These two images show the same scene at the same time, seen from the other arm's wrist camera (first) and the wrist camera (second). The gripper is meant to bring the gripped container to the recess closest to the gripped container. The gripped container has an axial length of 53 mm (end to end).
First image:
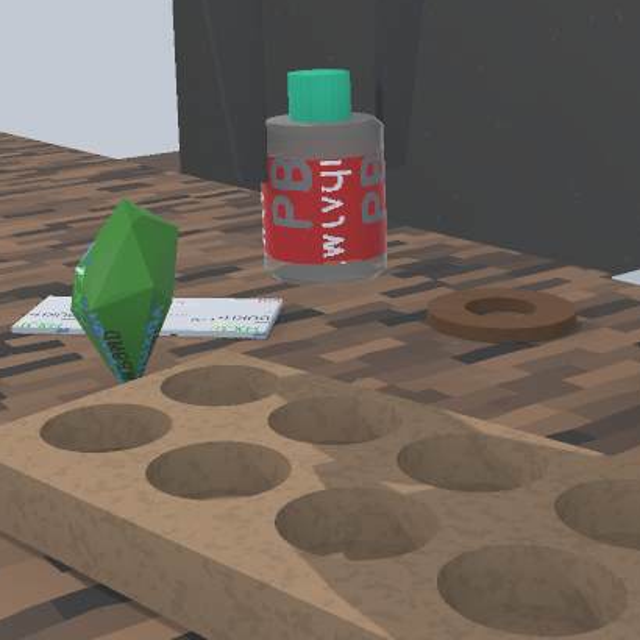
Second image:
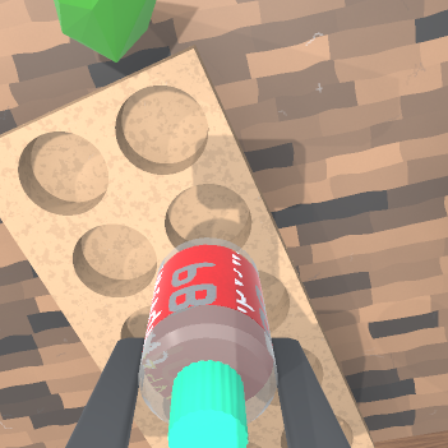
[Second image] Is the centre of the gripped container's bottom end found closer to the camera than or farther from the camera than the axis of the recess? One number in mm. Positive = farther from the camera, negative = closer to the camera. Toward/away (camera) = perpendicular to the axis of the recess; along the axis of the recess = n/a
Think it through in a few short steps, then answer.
The second image: leading end at (208,279), recess at (208,224)
The first image: leading end at (325,272), recess at (334,419)
Let g be the gap along the axis, d the offset away from the second image's camera, and s the offset to the right in the second image
s ≈ -0.1 mm
In the second image it looks 17.1 mm out along the axis: 0.47 g + 0.88 d = 17.1
In the first image it looks 37.0 mm out along the axis: 0.94 g - 0.32 d + 0.15 s = 37.0
Solving: g = 38.9 mm, d = -1.4 mm
Answer: -1.4

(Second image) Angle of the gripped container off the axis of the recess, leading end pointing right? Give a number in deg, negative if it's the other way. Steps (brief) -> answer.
Leading end at (208,279)
50 mm back along its center line: (208,428)
If it were straight, that would be at (208,428)
The difference has a component of 0.0 px right
At about 4.93 px/mm, that's 0.0 / 4.93 = 0.0 mm
Its rear end leans asin(0.0 / 50) = 0° that way
Answer: 0

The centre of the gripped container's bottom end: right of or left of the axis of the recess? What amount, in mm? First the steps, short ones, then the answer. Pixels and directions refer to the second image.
Leading end at (208,279), recess at (208,224)
Gap along the axis ≈ 39.1 mm
Pushed straight in, it lands at (208,220)
Its miss has a component of 0.3 px left
Scale that way ≈ 2.48 px/mm
Offset = 0.3 / 2.48 = 0.1 mm
Answer: left, 0.1 mm
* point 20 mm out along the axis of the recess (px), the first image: (331,345)
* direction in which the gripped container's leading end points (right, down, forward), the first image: [0.05, 0.99, 0.09]
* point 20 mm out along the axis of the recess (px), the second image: (208,250)
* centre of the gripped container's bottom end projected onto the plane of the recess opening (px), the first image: (331,417)
